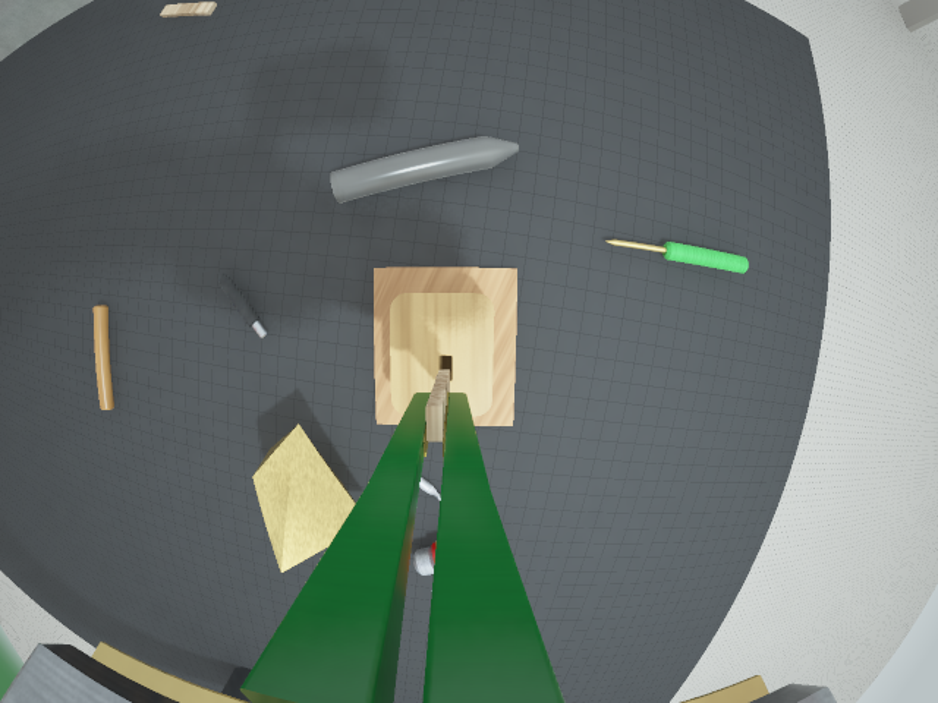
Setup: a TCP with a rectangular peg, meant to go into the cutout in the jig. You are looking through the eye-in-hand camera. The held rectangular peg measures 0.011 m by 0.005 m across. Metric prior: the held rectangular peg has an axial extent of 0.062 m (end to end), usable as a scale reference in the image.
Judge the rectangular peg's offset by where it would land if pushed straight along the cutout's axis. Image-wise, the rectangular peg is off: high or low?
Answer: Low
